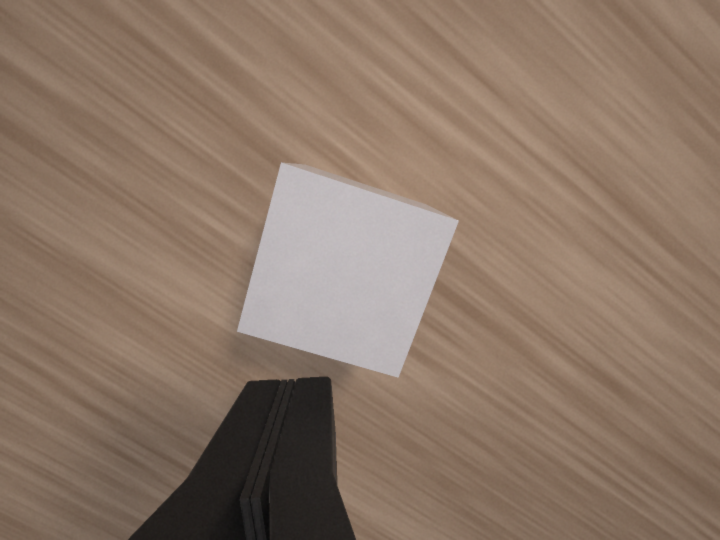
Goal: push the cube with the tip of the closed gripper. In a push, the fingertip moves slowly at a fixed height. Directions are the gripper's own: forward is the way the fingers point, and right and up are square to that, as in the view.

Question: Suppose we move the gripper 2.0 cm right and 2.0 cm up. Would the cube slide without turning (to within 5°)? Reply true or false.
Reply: false

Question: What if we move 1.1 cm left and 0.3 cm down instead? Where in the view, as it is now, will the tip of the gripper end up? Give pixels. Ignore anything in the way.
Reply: (246, 424)
